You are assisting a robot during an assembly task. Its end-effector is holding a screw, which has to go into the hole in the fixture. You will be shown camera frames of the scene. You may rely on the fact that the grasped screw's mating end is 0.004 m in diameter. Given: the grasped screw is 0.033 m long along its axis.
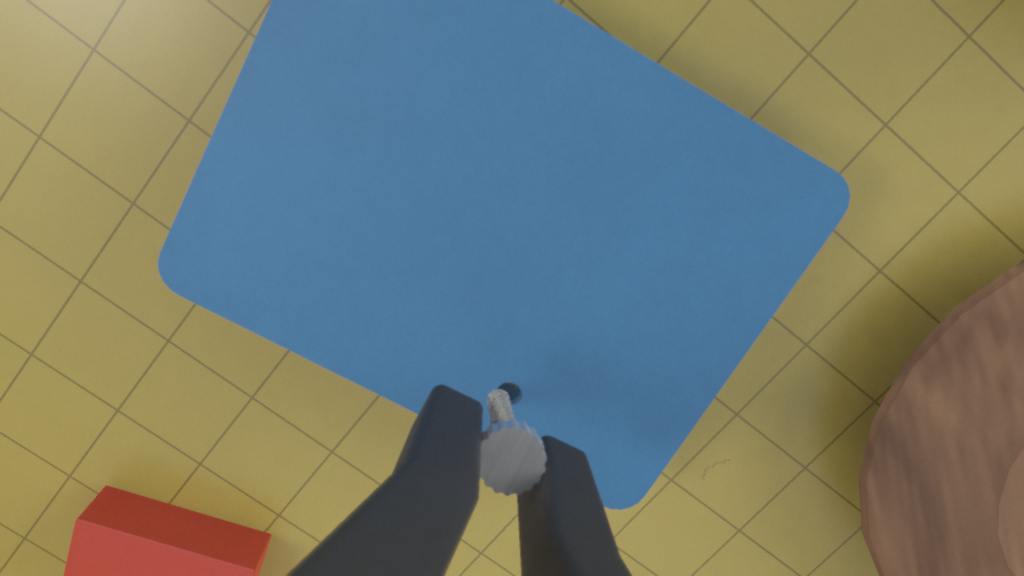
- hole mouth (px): (508, 394)
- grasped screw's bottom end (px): (498, 399)
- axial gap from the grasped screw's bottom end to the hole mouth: 5 mm
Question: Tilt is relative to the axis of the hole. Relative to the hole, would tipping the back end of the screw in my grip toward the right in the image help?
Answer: No
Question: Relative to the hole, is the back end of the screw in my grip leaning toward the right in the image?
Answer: Yes
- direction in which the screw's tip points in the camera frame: [-0.07, -0.12, 0.99]
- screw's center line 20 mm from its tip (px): (505, 432)
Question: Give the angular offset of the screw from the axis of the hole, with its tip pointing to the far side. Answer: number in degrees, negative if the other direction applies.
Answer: 12.0
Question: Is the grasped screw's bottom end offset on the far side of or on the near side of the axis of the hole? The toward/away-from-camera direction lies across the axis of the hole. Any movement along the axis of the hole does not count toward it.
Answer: near side
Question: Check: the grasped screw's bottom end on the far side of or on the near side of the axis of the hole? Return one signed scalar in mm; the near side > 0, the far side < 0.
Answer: 1
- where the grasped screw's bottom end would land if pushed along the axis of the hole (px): (498, 387)
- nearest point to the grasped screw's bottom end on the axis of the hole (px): (508, 406)
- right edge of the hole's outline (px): (520, 395)
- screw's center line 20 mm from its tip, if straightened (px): (495, 458)
